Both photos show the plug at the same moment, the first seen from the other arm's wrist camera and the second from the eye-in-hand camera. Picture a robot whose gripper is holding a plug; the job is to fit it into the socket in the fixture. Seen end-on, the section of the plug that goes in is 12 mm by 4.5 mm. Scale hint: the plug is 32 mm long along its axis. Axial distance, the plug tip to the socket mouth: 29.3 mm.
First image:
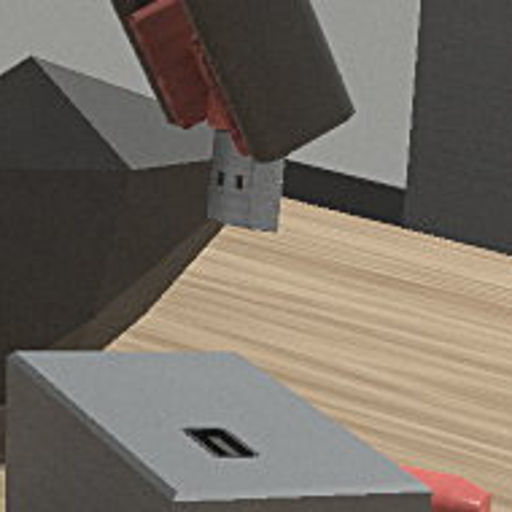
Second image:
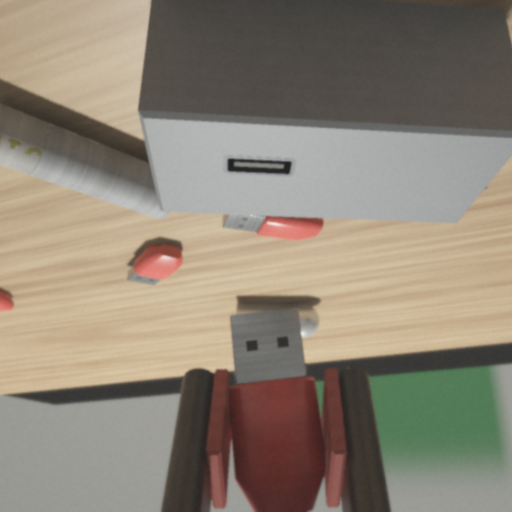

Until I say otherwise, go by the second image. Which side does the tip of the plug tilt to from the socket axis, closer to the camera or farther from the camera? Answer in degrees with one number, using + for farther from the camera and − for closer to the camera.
-5.2
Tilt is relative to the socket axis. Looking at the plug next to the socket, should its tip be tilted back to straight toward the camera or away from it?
Its tip should be tilted back away from the camera.
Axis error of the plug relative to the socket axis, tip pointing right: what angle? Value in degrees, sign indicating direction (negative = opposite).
-6.6
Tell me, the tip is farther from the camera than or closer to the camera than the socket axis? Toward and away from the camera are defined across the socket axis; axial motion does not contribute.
farther
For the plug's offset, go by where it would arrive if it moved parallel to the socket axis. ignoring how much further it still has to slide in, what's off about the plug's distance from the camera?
it's too far
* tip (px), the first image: (242, 226)
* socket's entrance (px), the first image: (220, 442)
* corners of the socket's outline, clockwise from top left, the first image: (186, 429), (220, 429), (254, 455), (219, 456)
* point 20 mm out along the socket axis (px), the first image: (227, 297)
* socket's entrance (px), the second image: (259, 166)
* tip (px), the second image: (264, 313)
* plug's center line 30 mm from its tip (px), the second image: (283, 496)
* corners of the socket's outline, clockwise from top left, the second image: (227, 157), (292, 160), (289, 174), (227, 171)
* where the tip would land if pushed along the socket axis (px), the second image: (265, 172)
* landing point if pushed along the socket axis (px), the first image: (230, 439)
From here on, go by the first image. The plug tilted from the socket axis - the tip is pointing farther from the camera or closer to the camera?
closer
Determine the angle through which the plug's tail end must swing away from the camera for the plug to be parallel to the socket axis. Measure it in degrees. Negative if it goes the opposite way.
-8.1
